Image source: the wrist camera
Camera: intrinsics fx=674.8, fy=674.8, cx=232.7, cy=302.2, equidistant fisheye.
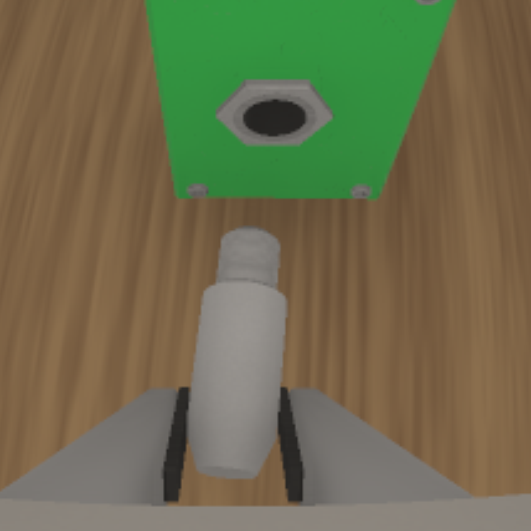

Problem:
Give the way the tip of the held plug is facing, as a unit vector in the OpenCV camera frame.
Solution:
[0.10, -0.90, 0.42]
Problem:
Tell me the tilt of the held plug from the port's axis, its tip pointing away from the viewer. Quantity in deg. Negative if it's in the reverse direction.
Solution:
+5.8
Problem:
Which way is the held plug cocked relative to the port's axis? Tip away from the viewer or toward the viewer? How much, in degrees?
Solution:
away, 5.8°
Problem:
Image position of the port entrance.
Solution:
[274, 118]
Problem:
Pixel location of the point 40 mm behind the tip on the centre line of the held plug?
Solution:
[230, 434]
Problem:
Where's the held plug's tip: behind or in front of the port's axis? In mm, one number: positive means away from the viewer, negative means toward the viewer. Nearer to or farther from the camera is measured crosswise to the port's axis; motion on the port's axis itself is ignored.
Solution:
+18
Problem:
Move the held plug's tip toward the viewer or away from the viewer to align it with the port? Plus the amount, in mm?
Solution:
toward, 18 mm
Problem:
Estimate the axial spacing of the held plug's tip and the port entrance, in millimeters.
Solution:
16 mm
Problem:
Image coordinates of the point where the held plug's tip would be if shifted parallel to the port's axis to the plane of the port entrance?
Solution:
[250, 169]
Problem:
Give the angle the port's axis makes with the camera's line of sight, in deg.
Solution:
54.9°
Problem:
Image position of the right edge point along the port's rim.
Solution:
[306, 118]
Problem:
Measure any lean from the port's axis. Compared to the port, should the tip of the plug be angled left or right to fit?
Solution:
Left.
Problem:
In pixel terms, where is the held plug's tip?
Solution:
[251, 236]
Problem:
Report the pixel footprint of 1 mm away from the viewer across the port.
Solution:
3.1
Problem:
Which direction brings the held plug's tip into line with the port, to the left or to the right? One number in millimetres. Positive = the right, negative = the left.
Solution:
+5
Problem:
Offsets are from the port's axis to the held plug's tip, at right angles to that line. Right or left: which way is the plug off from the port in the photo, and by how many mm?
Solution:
Left, 5 mm
